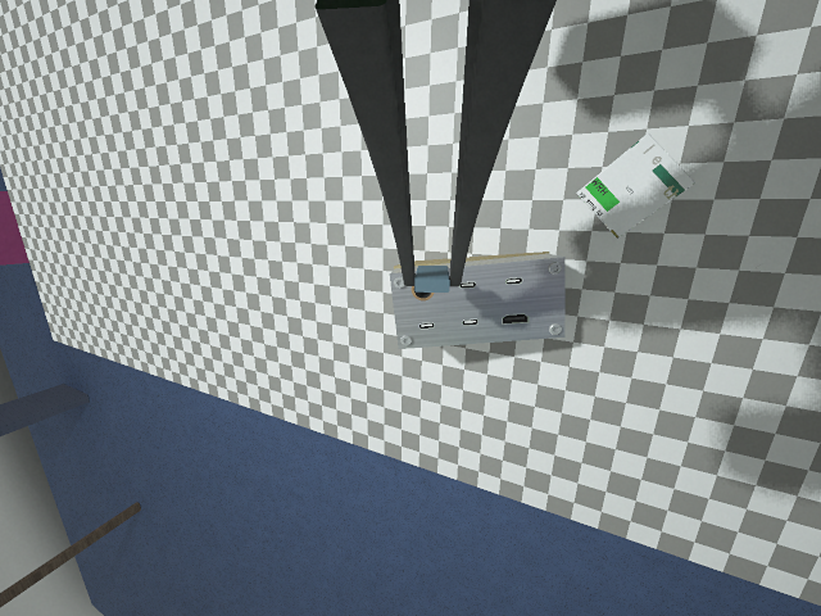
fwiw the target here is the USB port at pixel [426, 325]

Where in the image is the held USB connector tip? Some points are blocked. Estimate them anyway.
(432, 267)
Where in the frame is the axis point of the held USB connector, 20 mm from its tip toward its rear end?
(432, 278)
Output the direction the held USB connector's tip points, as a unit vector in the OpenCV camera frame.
[0.07, -0.36, 0.93]
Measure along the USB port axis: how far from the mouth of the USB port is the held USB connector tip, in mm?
Unclear from this far: roughly 14 to 34 mm. A closer look would help.
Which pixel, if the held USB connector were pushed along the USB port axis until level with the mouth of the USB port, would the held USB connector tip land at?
(433, 263)
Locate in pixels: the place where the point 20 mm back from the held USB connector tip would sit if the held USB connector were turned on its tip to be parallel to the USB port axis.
(432, 272)
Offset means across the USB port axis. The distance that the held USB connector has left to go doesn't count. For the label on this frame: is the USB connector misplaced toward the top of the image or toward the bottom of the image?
Top
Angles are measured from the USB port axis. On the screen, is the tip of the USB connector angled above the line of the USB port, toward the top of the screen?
Yes
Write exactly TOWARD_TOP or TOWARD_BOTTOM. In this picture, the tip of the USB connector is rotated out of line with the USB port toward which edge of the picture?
TOWARD_TOP
